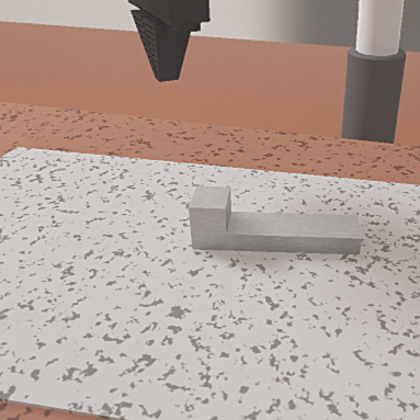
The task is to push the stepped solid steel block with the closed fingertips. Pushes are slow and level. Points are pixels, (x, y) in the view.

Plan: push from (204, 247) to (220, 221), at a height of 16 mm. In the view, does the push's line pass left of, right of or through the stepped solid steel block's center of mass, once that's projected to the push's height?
Left of it

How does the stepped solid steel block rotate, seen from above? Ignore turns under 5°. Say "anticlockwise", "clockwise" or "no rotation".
clockwise
